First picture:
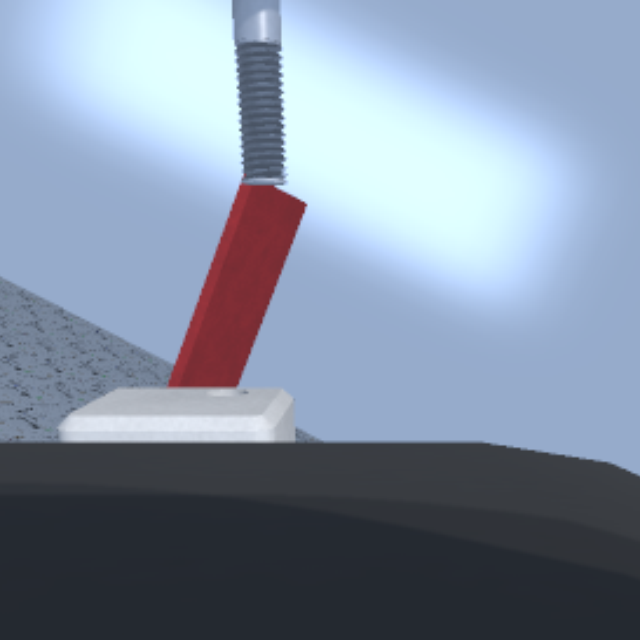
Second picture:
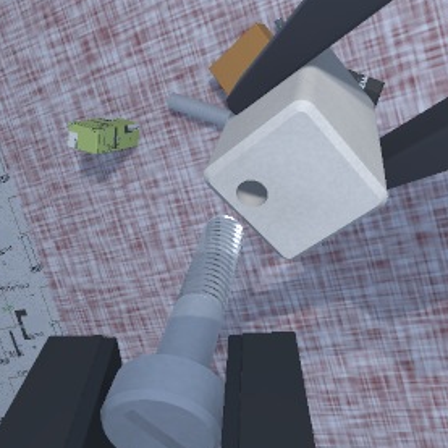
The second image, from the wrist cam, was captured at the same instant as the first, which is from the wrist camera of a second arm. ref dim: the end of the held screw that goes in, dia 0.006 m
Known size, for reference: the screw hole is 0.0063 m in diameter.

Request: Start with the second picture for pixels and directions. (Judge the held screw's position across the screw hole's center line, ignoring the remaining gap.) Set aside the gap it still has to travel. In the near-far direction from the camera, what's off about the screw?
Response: It's too near the camera.
